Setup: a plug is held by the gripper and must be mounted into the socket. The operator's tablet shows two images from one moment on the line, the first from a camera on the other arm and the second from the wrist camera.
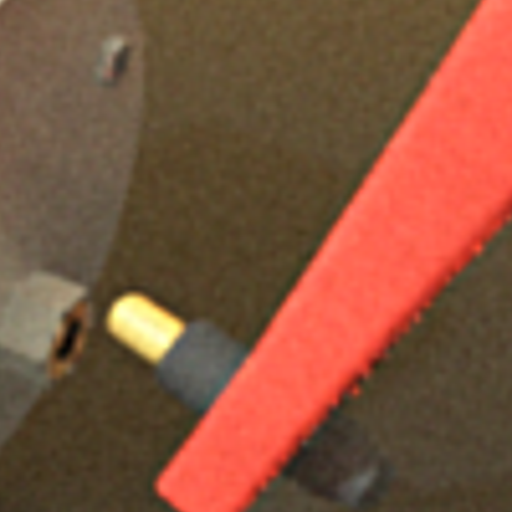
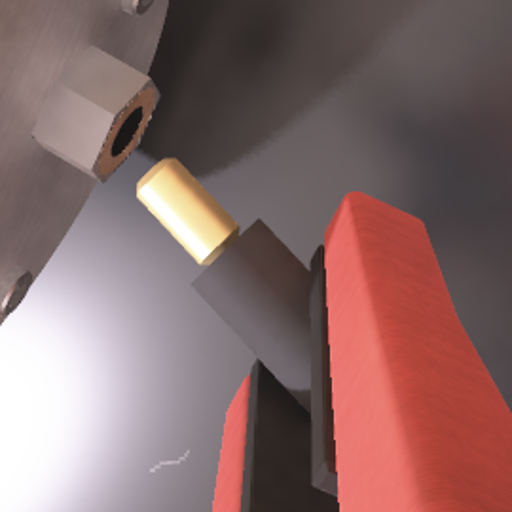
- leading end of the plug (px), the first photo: (121, 312)
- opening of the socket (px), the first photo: (68, 340)
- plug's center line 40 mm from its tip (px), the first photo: (373, 485)
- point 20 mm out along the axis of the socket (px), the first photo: (209, 399)
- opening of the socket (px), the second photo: (127, 131)
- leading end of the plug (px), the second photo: (151, 171)
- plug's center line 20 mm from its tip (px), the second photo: (287, 317)
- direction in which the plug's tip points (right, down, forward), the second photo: [-0.69, -0.71, 0.12]
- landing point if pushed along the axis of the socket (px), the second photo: (100, 142)
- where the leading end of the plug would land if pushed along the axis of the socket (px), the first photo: (78, 294)

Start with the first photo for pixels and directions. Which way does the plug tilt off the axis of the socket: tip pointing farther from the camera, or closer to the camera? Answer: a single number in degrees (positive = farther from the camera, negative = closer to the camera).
15

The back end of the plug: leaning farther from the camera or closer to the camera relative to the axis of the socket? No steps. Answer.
closer

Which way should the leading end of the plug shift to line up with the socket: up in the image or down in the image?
down

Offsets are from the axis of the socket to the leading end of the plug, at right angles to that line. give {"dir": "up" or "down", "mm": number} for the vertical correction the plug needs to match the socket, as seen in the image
{"dir": "down", "mm": 5.7}

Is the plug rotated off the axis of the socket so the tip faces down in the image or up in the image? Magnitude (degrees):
up, 10 degrees

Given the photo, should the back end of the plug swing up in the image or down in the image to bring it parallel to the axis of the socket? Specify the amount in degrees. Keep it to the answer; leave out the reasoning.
up, 10 degrees

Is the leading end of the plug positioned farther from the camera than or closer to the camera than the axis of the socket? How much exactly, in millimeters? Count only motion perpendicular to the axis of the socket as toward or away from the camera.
closer, 3.3 mm

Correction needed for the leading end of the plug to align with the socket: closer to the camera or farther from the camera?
farther
